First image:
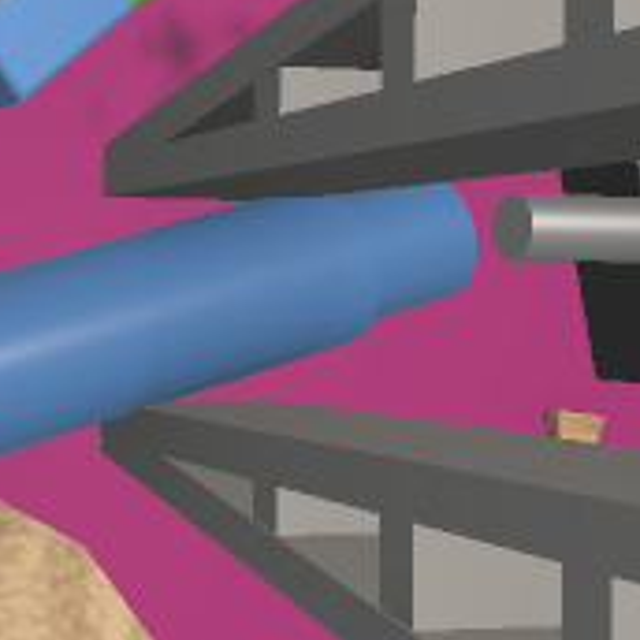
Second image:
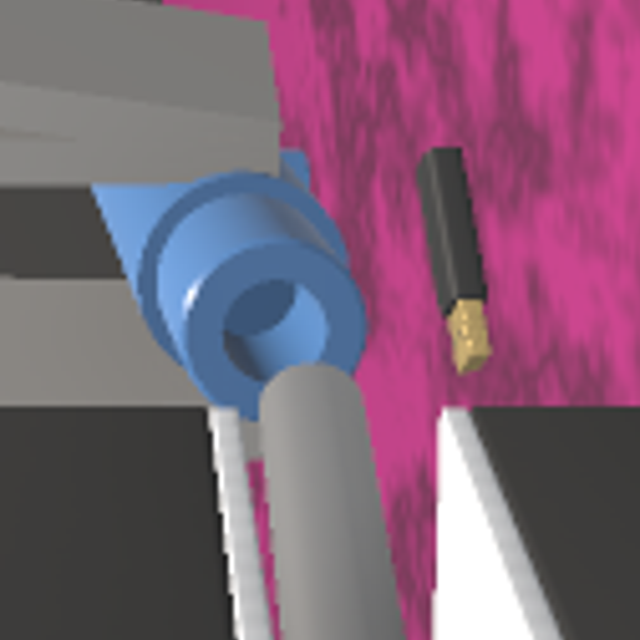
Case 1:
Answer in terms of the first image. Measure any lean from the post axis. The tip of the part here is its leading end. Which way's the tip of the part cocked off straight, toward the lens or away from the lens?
Away
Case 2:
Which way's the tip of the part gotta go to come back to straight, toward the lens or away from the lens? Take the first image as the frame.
Toward
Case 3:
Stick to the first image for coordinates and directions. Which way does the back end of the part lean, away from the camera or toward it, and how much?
Toward the camera, 7 degrees.
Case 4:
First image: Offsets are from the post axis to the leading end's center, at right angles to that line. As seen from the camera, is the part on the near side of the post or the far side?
near
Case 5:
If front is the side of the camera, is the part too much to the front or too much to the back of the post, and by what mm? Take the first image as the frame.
Too much to the front, 1.3 mm.
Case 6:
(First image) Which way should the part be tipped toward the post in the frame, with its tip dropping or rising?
dropping
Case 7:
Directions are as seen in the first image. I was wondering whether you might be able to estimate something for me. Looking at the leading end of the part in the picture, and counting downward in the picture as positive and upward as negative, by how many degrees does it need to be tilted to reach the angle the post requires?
+15°
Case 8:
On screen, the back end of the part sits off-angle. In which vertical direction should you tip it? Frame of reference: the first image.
Up
